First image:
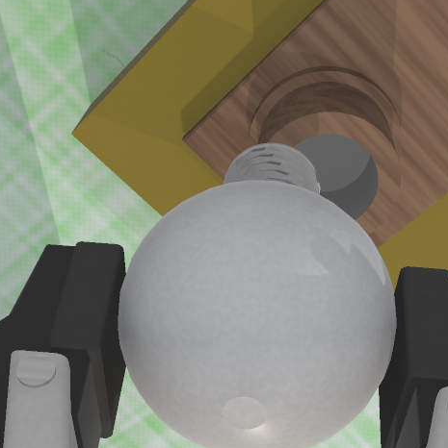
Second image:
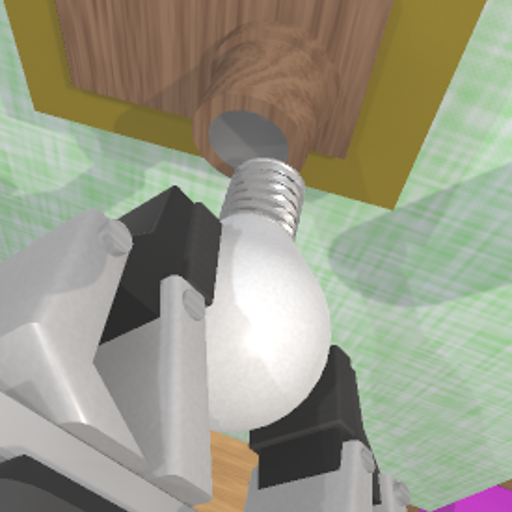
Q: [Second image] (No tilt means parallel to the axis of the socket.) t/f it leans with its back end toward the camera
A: true
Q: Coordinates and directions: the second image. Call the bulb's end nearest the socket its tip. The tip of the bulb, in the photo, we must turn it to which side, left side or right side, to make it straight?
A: right
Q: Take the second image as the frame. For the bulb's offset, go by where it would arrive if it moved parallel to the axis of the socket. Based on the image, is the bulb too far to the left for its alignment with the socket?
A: No
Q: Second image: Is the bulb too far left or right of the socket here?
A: right
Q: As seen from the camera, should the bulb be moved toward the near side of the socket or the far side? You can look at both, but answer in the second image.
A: near
